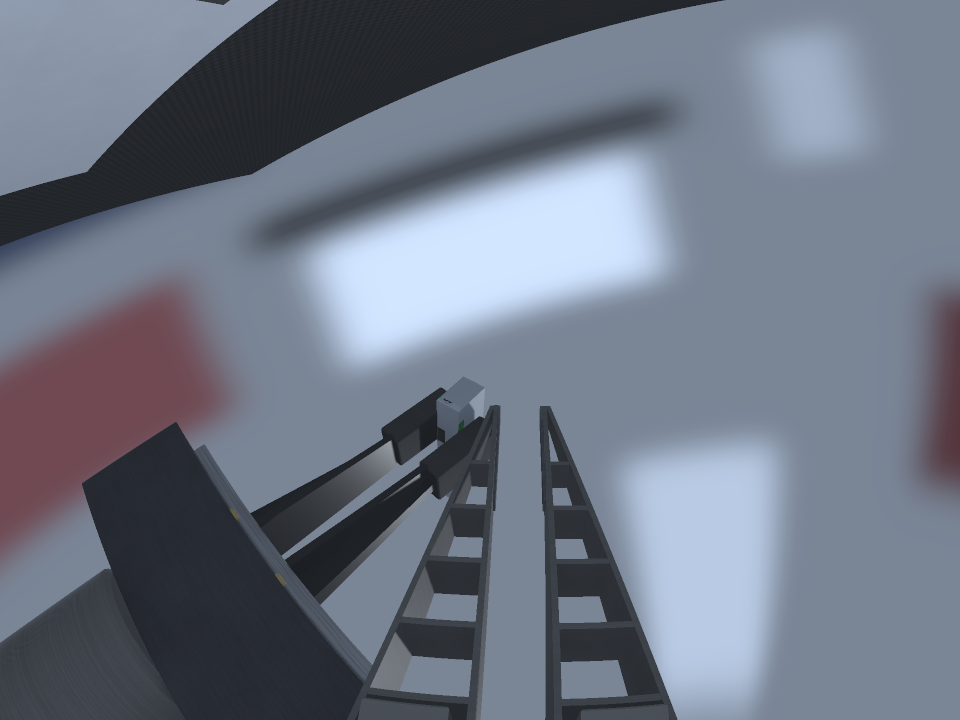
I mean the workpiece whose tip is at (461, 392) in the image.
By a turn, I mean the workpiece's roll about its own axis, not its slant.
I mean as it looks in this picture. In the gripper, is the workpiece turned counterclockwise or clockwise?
counterclockwise
